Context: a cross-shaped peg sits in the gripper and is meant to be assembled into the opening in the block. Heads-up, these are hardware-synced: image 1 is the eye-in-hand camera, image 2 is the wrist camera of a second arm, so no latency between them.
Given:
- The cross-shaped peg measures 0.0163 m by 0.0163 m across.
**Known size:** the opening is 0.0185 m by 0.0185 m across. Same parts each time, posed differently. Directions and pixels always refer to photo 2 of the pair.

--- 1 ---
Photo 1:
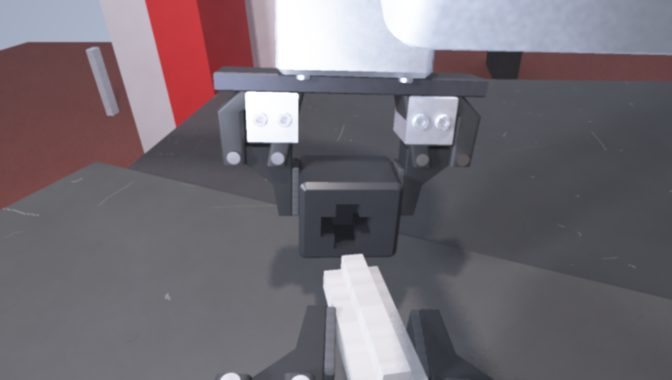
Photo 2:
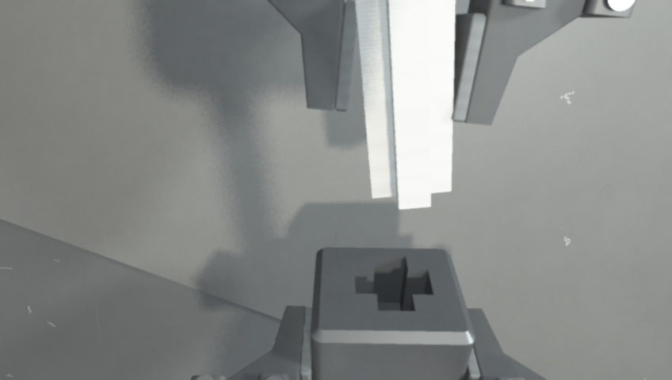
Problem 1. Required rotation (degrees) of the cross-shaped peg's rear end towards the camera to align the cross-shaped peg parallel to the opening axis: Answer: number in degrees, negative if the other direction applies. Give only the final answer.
1

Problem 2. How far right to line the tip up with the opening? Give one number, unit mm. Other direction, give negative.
-1.3

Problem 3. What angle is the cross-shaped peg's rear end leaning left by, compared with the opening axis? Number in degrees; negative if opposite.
8

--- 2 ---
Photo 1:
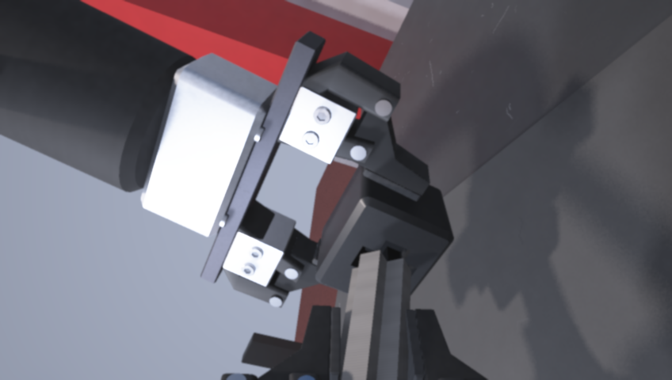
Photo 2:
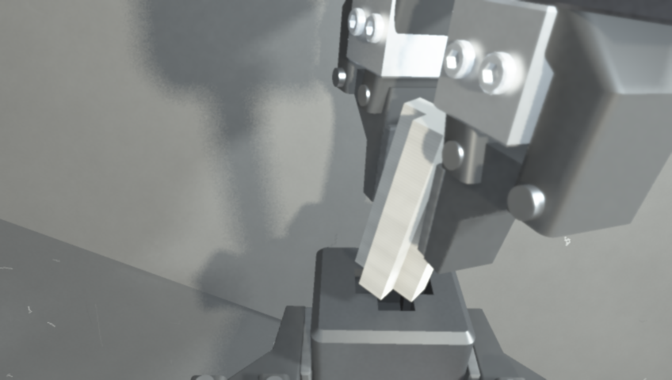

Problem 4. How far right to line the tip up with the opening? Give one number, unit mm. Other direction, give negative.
1.0

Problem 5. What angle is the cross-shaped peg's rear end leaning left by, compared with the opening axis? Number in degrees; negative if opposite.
-11
